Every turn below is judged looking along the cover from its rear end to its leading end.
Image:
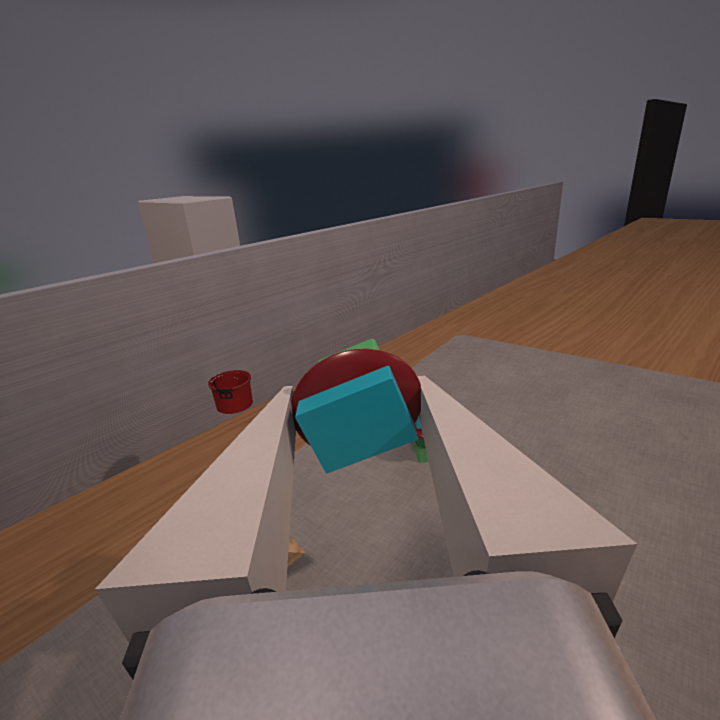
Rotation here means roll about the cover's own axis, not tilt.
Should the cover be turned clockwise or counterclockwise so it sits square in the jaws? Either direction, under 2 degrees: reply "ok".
clockwise
